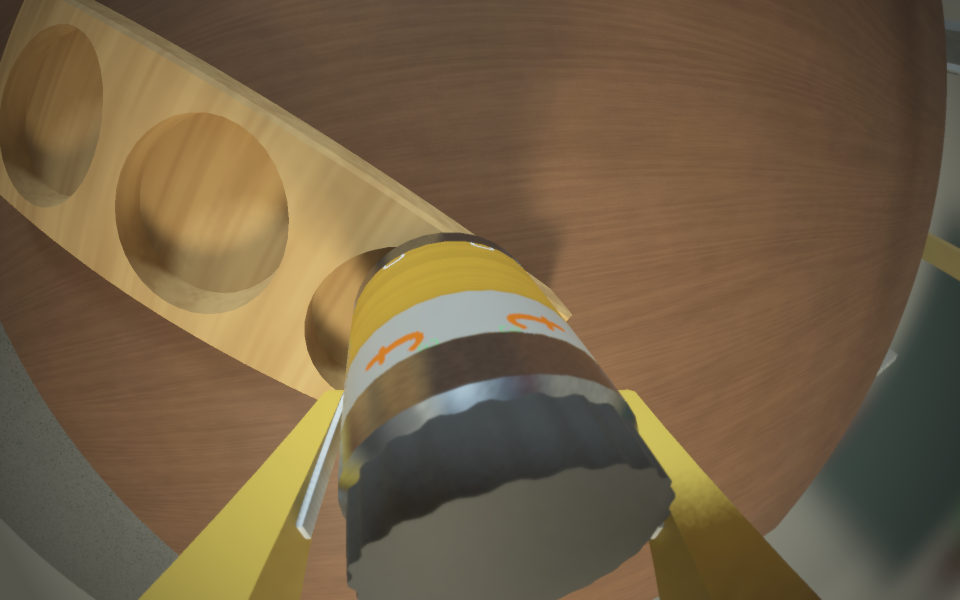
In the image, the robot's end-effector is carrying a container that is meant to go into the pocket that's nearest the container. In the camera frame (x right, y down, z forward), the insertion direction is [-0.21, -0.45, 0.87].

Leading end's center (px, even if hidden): (445,317)
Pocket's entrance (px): (400,338)
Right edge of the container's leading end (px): (525,303)
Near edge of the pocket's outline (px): (382,248)
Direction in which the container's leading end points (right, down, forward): [-0.22, -0.46, 0.86]
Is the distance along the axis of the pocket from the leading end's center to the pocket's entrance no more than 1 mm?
Yes
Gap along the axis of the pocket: 0 mm
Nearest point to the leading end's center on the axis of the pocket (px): (400,339)
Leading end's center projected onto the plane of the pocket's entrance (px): (444,317)
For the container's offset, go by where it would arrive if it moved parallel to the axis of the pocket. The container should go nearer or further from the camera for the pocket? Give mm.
Further, 5 mm.
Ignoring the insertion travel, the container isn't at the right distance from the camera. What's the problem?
It's too close to the camera.
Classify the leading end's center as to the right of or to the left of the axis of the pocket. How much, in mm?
Right, 13 mm
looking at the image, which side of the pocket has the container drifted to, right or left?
right
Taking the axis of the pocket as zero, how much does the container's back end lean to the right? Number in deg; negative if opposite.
0
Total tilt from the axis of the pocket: 0°
